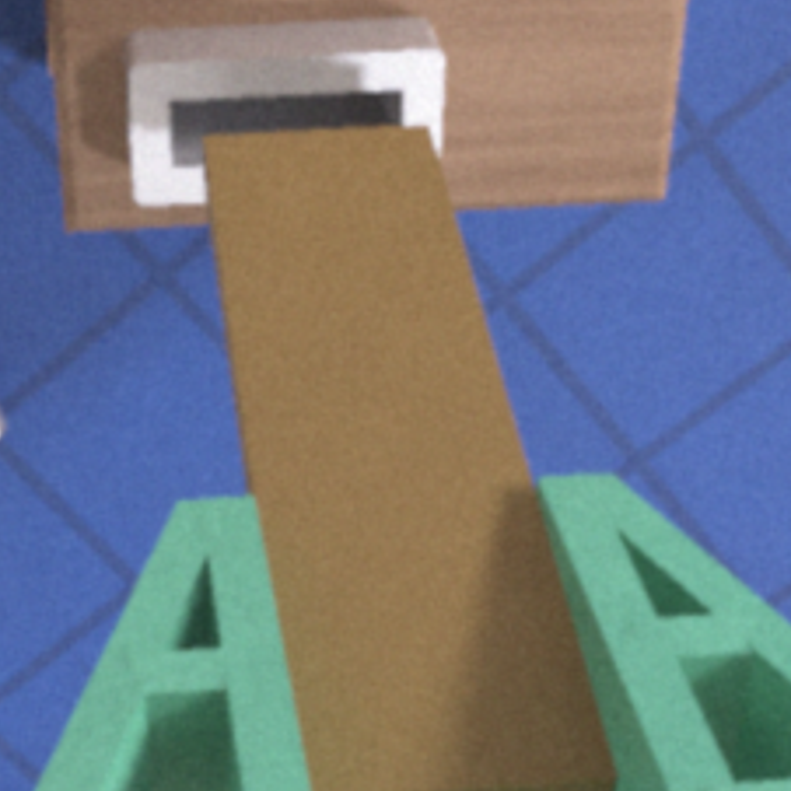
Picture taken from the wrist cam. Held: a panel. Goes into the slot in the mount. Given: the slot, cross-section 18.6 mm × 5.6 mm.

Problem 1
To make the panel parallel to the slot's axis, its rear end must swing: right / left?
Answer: Right
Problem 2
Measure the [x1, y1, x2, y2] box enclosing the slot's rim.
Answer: [168, 88, 404, 168]
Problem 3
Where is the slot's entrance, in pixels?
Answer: (287, 129)
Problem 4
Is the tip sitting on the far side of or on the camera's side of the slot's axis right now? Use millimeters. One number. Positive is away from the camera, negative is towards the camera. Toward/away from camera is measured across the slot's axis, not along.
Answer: -0.3
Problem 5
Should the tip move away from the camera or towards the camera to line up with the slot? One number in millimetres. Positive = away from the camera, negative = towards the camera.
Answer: +0.3
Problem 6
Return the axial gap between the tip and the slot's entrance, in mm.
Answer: 6.5 mm
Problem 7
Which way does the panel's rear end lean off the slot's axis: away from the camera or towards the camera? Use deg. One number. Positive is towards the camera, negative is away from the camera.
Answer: -6
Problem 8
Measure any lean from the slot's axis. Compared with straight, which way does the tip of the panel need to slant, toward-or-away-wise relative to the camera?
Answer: Away from the camera
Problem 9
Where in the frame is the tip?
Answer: (315, 154)
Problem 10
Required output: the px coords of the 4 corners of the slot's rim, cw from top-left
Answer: (168, 100), (404, 88), (402, 156), (171, 168)
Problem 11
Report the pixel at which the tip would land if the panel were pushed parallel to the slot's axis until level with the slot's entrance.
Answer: (306, 119)
